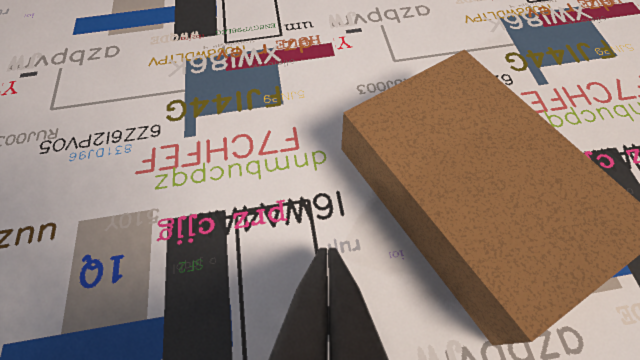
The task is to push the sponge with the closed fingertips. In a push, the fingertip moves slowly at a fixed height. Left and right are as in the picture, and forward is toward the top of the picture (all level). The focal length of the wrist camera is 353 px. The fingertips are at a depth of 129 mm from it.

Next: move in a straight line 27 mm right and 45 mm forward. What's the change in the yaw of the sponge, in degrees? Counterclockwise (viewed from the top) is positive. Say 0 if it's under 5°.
-16

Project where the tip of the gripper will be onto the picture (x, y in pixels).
(390, 153)

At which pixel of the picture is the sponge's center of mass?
(477, 182)

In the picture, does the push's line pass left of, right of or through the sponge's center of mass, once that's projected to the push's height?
Left of it

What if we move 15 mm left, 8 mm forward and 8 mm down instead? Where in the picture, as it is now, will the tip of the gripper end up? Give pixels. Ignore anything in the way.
(291, 245)

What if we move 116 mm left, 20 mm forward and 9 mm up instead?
(18, 201)
